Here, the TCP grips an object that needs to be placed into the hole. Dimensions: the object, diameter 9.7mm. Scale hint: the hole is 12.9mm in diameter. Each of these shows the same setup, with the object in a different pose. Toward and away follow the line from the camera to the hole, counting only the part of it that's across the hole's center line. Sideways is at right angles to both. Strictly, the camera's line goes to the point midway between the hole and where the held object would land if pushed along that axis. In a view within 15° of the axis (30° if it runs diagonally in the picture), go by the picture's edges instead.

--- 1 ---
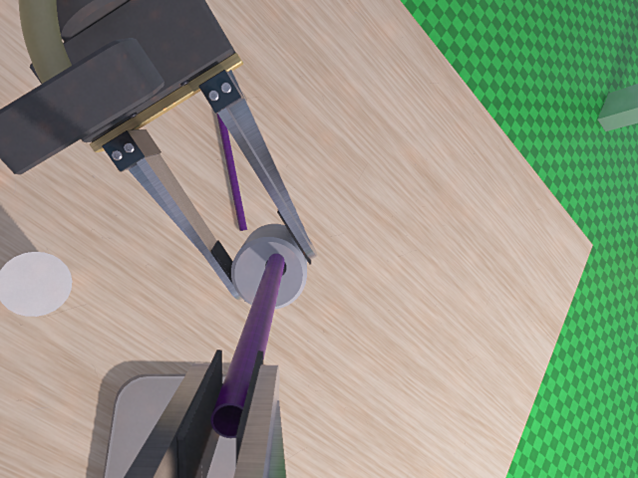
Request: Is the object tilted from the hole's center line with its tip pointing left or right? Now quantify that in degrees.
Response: 0°
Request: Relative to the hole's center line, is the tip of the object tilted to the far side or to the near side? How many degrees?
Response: 0°

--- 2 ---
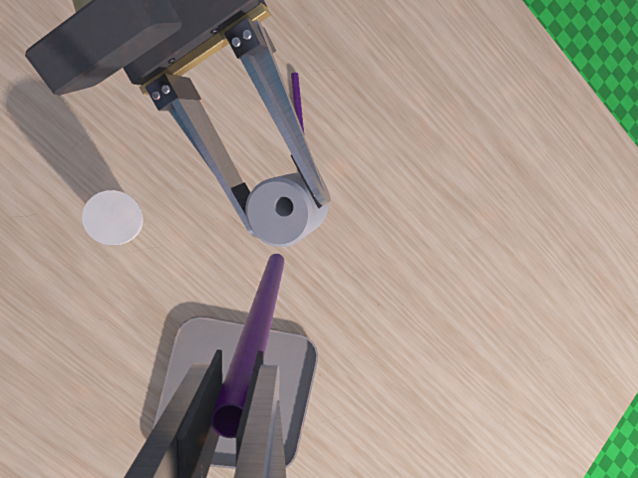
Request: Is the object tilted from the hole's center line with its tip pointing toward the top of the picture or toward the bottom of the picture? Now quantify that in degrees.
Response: Up, 7°
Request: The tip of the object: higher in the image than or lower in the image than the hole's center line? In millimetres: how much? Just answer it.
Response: Lower, 26.0 mm
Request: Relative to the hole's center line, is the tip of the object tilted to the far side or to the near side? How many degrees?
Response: Far side, 13°

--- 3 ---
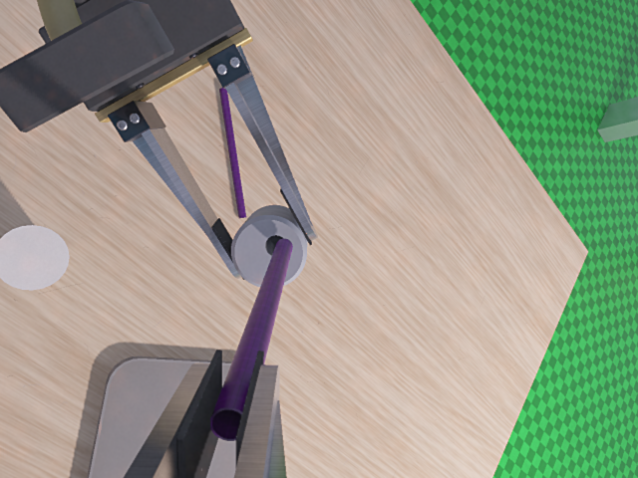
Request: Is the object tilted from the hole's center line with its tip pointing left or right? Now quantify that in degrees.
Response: Right, 2°
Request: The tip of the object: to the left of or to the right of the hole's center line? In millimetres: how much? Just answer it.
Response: Right, 5.1 mm
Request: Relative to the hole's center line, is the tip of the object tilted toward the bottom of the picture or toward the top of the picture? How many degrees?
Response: Up, 4°

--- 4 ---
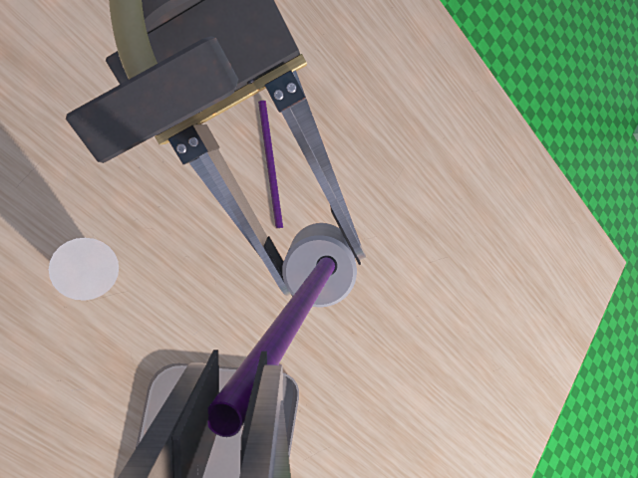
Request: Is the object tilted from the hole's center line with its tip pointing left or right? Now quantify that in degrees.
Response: Right, 8°
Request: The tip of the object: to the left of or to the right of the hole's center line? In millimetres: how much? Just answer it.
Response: Left, 0.1 mm
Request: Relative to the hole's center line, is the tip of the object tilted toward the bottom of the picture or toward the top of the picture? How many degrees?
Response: Down, 1°

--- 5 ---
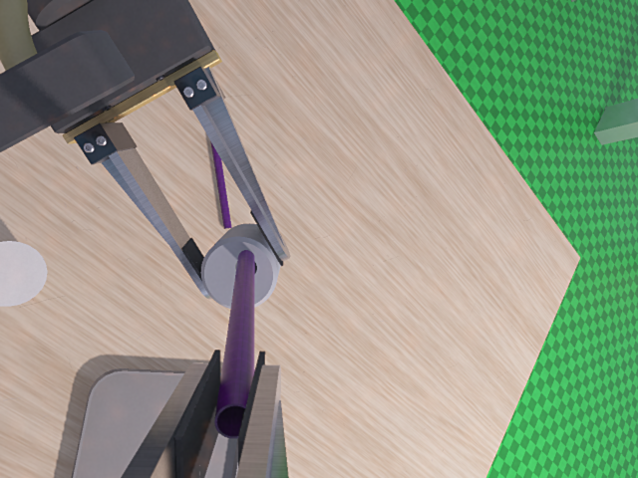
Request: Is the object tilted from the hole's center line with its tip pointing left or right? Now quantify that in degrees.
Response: Left, 6°

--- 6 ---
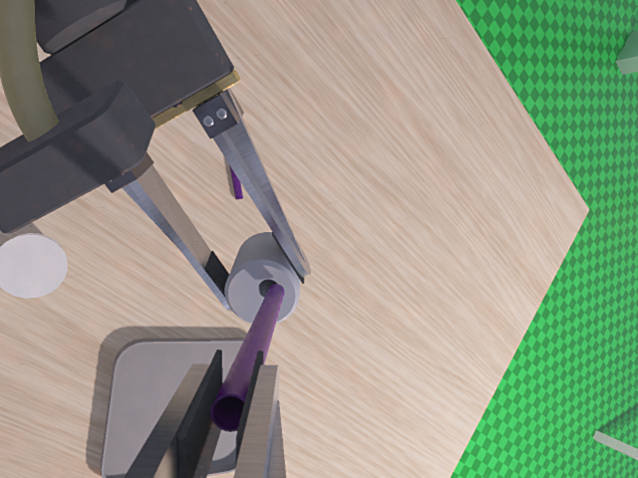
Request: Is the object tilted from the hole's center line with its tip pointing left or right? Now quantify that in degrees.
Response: Right, 3°
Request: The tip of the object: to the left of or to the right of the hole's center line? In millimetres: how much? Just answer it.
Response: Right, 4.7 mm
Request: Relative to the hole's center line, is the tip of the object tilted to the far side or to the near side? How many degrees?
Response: Far side, 17°

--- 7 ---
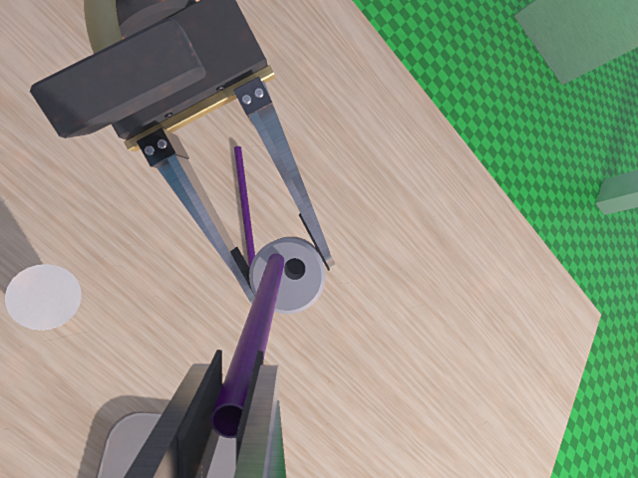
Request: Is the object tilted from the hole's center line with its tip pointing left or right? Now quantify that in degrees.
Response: 0°
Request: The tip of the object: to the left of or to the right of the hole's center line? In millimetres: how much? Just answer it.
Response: Left, 10.6 mm
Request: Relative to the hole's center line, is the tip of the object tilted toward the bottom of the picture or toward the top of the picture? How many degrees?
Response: Up, 10°

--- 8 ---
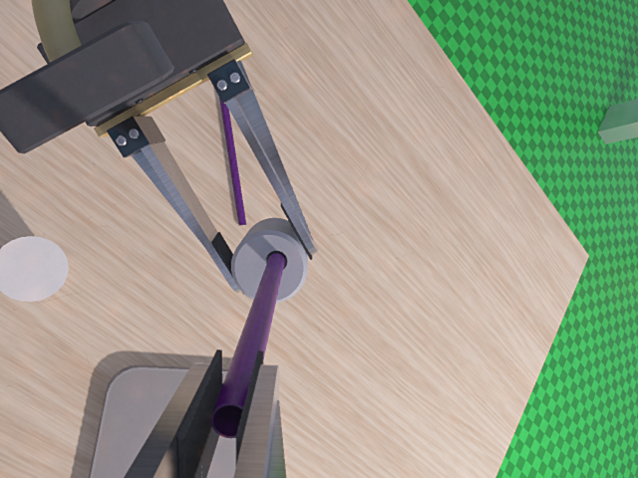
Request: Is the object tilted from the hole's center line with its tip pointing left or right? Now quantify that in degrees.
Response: 0°
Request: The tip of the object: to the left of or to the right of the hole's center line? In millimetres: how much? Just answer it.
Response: 0.0 mm
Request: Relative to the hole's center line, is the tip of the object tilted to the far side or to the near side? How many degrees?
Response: 0°
